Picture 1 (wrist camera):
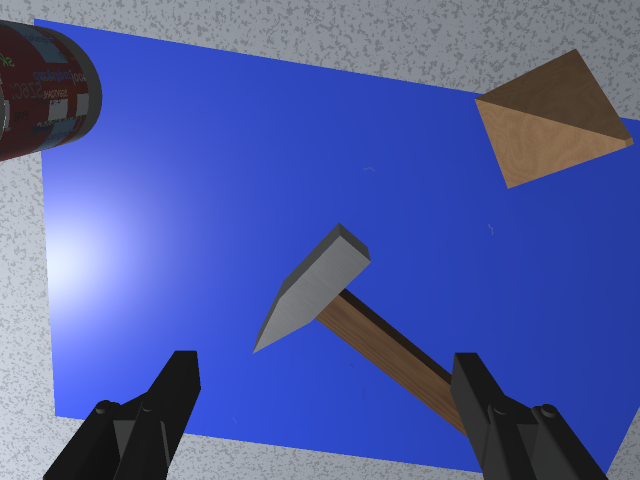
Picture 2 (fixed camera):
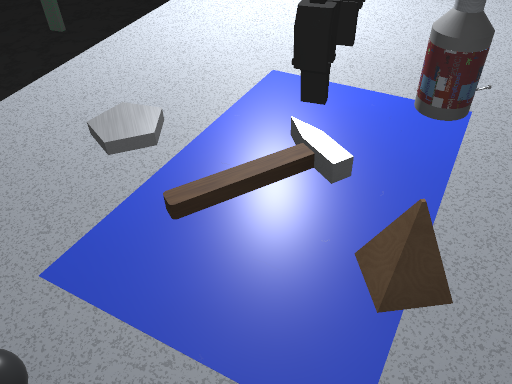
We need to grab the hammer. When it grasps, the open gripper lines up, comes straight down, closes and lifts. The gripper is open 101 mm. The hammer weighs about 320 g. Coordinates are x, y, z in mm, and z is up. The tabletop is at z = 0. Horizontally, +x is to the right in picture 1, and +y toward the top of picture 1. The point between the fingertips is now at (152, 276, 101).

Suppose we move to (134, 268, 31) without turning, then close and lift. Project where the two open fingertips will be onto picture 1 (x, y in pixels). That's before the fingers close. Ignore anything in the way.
(201, 303) and (385, 304)

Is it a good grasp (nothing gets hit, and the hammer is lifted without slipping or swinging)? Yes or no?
No
